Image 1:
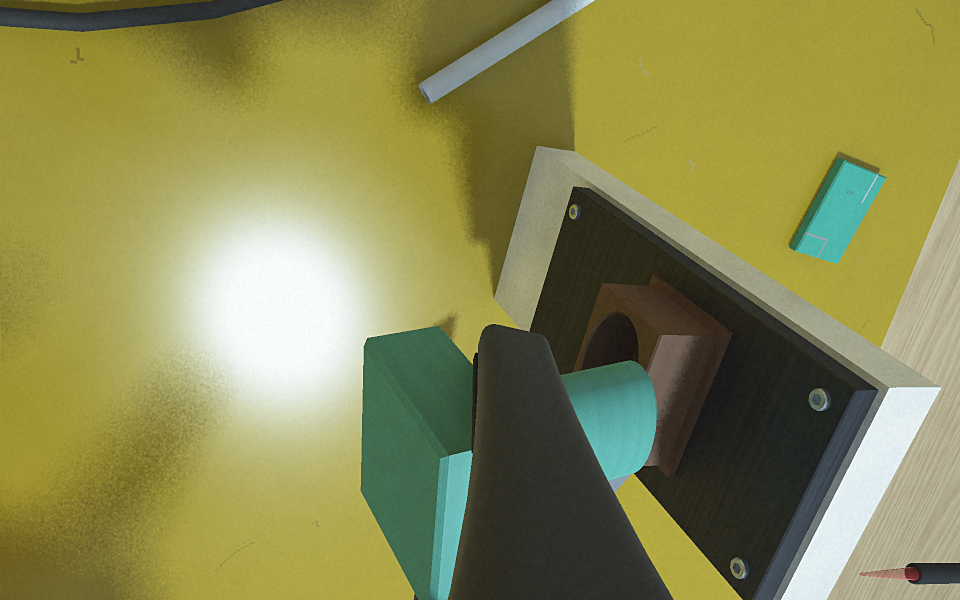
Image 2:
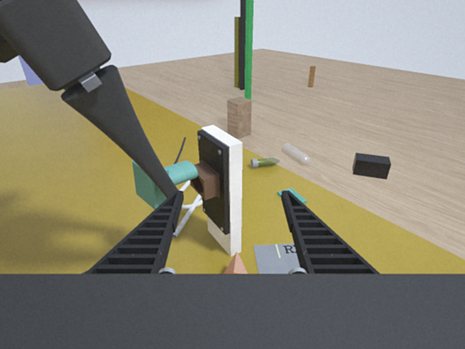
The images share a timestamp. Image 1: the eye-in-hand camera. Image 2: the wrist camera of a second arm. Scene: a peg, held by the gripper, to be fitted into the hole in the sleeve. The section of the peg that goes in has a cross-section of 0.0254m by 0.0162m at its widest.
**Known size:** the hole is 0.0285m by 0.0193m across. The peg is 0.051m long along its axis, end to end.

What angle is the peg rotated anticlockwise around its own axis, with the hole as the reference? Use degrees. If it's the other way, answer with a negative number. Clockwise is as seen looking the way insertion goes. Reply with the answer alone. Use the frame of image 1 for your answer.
0
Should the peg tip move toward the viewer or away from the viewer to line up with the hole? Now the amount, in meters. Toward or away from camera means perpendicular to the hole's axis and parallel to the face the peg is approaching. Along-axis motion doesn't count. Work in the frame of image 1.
Away, 0.015 m
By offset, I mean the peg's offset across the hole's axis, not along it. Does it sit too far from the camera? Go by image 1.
No.
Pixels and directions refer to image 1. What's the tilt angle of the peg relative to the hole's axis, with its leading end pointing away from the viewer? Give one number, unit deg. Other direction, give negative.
-2
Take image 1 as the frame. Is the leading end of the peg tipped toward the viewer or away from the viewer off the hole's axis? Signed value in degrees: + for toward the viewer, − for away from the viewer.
2
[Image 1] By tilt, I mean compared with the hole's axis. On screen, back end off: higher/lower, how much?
Lower, 11°
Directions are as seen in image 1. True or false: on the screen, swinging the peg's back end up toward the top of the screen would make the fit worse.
False
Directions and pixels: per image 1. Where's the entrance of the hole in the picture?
(606, 373)
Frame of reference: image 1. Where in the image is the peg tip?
(633, 416)
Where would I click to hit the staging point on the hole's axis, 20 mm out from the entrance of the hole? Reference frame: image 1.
(527, 373)
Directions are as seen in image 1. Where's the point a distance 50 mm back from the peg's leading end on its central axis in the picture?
(400, 475)
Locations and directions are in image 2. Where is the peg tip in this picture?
(190, 168)
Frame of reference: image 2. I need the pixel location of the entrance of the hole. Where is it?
(196, 182)
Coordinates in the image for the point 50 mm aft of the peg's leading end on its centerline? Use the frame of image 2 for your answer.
(144, 185)
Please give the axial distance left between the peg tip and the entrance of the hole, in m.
0.004 m
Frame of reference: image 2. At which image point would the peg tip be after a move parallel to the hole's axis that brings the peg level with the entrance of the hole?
(194, 167)
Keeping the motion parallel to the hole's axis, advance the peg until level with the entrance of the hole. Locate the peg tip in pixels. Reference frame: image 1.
(651, 416)
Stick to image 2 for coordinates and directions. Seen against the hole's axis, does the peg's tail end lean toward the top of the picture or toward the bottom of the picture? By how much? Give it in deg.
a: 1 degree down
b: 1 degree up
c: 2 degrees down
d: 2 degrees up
c
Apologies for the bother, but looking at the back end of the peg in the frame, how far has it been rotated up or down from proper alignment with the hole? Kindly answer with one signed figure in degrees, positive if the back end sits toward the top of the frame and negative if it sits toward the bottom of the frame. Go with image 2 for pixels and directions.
-2°
